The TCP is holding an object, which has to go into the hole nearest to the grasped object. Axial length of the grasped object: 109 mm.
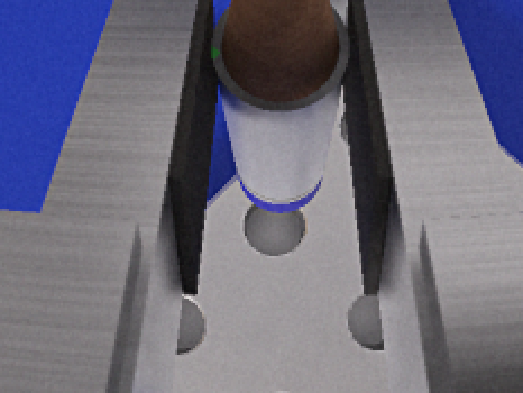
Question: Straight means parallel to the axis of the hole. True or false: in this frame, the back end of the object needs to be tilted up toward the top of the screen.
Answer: False
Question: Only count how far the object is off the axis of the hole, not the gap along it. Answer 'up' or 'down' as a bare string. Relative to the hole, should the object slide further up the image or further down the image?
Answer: down
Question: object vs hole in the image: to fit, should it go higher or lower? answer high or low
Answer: low
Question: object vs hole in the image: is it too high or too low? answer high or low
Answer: high
